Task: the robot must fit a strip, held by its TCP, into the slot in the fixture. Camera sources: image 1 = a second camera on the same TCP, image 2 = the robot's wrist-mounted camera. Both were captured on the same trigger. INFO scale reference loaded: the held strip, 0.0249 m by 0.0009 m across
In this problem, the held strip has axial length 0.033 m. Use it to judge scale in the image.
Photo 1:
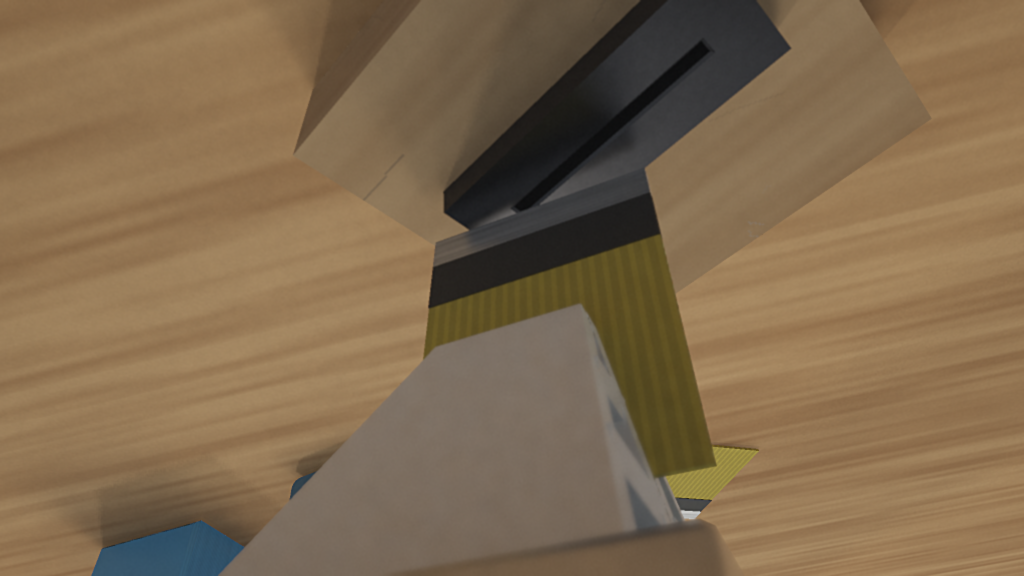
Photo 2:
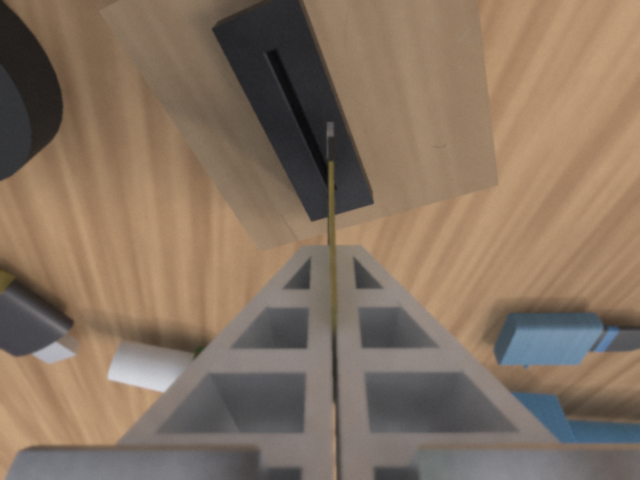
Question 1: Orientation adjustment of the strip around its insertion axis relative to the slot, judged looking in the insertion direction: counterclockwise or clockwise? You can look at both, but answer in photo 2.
counterclockwise

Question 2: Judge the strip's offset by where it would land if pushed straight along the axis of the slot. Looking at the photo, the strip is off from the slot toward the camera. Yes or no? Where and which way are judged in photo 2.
No

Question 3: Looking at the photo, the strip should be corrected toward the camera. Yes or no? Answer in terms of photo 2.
Yes

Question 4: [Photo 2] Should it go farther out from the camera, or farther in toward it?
Farther in toward the camera, 9.5 mm.

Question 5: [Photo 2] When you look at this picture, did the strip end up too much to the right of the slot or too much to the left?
right

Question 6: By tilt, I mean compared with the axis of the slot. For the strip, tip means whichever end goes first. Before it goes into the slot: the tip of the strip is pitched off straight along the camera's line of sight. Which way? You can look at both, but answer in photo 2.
Toward the lens

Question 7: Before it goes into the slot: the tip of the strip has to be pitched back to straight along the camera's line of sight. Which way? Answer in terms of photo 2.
Away from the lens
